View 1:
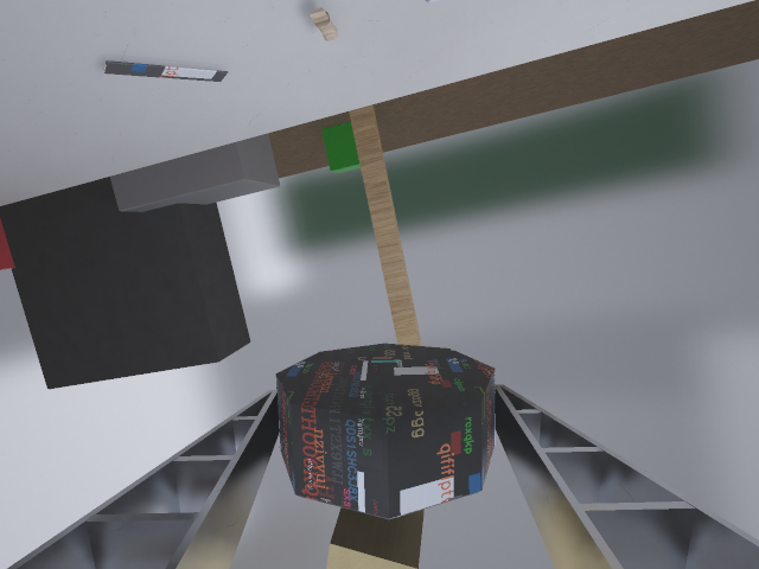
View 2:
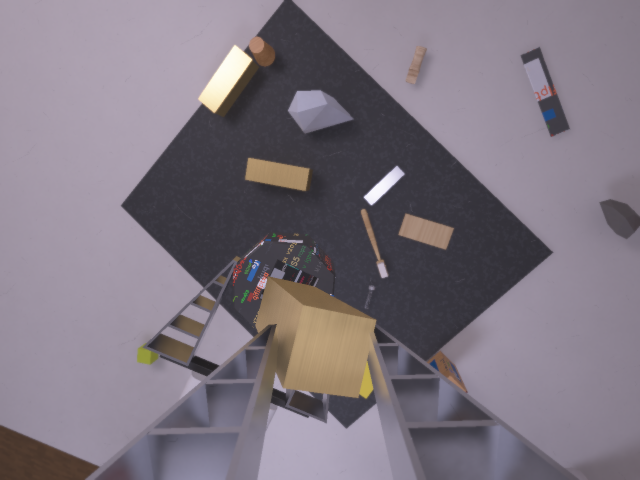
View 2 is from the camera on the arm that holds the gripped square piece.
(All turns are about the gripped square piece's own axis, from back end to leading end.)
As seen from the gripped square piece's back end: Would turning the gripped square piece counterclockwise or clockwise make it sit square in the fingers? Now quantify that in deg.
15.9° counterclockwise
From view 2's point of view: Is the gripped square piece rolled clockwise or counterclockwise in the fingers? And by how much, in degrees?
15.9° clockwise
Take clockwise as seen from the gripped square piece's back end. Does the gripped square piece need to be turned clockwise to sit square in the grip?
no
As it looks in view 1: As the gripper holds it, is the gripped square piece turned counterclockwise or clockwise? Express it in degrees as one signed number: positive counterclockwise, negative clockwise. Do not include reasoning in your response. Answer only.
15.9
